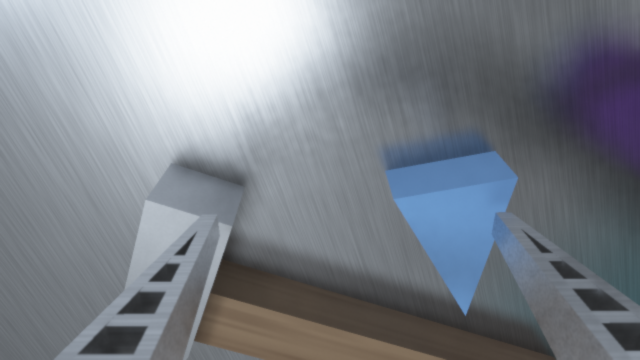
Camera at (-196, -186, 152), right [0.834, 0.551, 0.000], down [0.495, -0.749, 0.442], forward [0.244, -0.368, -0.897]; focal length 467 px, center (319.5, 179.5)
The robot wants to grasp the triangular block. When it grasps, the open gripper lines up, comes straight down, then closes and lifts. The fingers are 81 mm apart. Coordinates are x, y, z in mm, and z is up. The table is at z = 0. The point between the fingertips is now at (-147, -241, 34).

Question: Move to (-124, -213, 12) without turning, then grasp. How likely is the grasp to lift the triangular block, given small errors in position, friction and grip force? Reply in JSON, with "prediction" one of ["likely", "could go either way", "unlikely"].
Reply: {"prediction": "could go either way"}

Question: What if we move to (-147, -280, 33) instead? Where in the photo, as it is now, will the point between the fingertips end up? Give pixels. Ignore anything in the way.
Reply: (286, 307)

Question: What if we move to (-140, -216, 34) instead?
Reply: (428, 172)

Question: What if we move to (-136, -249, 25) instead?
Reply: (365, 243)

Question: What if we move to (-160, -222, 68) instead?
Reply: (368, 213)

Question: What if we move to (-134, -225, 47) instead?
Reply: (432, 230)

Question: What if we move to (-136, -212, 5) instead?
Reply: (426, 133)
